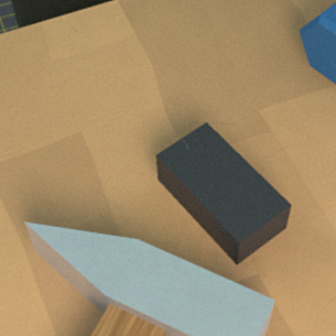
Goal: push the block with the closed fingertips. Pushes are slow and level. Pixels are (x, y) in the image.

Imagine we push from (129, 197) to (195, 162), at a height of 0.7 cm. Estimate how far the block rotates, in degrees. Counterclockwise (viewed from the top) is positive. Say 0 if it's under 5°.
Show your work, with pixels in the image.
In the image, it goes mostly right.
The center of mass is at (221, 191). Projected to the push's height, it's at (221, 196).
The push's line passes above the center of mass.
Pushing right, above the center of mass, turns it clockwise.
Answer: -29
